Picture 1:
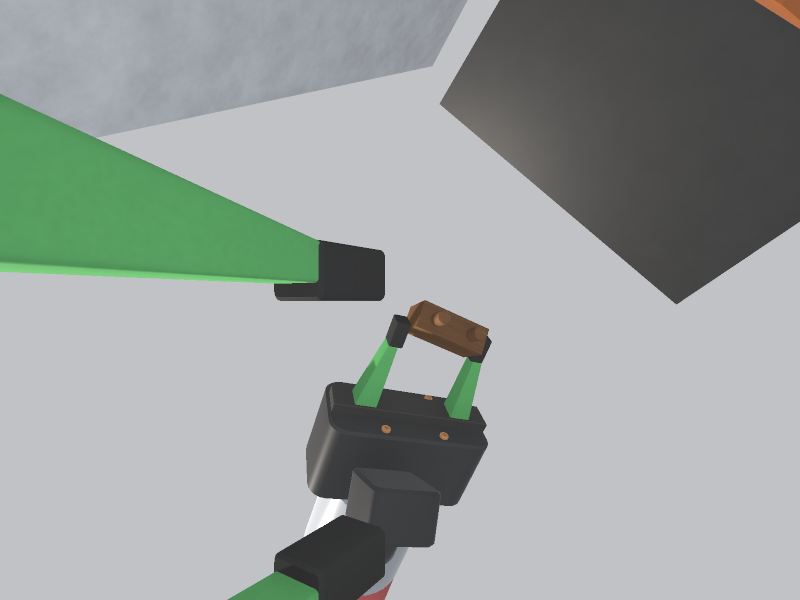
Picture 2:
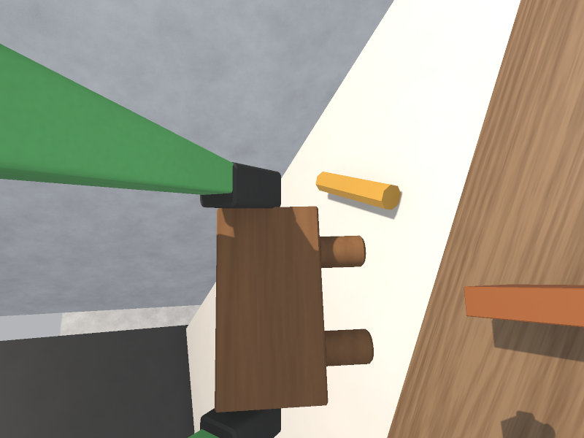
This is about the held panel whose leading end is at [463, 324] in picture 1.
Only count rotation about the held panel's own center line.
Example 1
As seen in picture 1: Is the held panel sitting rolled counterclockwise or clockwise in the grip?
Clockwise

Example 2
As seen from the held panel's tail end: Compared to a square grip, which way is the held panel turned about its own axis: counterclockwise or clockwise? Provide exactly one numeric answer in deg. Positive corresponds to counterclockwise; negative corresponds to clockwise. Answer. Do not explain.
11.8
